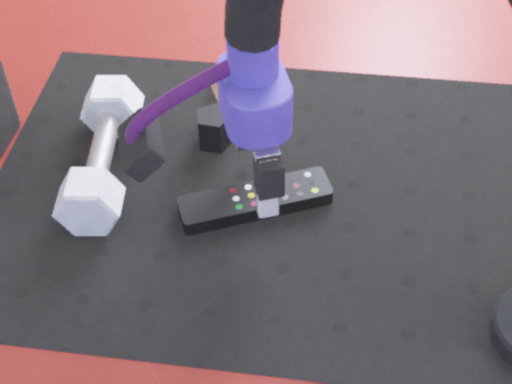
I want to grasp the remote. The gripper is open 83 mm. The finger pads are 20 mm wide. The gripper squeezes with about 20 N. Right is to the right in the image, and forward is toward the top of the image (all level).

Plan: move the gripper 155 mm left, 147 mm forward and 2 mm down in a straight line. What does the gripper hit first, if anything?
The pentagonal plastic block
